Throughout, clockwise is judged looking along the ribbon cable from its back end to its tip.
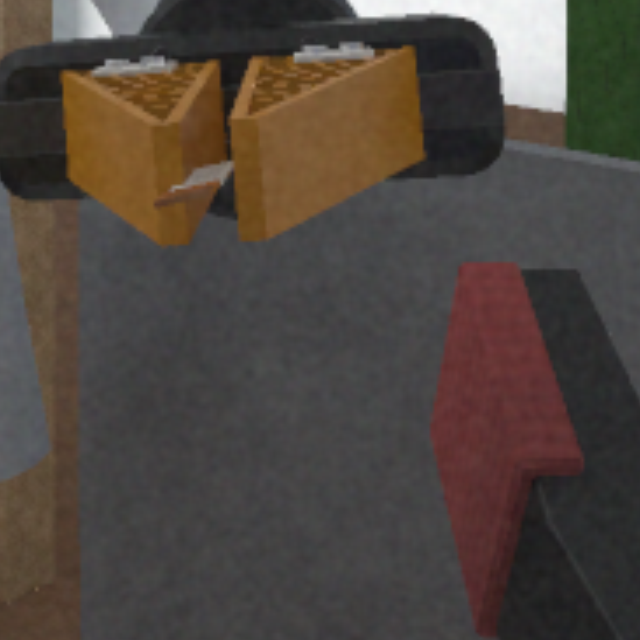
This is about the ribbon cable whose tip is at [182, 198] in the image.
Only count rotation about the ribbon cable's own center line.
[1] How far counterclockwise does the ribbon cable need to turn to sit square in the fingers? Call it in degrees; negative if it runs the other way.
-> 10
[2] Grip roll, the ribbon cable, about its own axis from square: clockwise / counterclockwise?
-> clockwise
